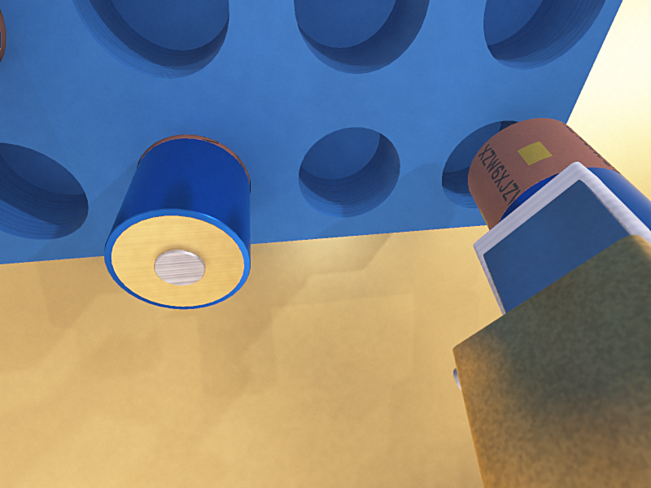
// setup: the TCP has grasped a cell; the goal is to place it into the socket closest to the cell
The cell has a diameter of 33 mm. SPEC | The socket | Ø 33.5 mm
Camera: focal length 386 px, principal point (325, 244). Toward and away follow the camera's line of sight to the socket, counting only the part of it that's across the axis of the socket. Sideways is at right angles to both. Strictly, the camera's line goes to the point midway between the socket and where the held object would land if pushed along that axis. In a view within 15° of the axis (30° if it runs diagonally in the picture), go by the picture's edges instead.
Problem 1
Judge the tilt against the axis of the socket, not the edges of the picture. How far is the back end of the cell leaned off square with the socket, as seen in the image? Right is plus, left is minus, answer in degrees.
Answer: -6°

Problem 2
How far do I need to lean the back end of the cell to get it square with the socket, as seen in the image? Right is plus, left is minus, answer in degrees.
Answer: 6°

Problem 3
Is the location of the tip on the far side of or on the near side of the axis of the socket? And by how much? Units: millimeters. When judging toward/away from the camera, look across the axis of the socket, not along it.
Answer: Near side, 0.7 mm

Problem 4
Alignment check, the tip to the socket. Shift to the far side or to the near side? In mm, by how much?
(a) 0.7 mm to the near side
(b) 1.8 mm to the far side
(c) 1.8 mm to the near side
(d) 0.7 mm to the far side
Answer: d

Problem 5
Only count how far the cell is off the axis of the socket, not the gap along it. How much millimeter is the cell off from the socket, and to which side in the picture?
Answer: 6.7 mm to the right
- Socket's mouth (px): (489, 168)
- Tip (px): (521, 168)
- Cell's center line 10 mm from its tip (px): (535, 186)
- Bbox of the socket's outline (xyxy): [441, 120, 538, 208]
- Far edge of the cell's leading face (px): (548, 197)
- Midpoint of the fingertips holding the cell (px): (584, 251)
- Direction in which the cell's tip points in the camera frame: [0.00, -0.66, 0.75]
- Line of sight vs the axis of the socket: 43°
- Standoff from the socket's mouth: 10.5 mm
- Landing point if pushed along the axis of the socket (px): (505, 152)
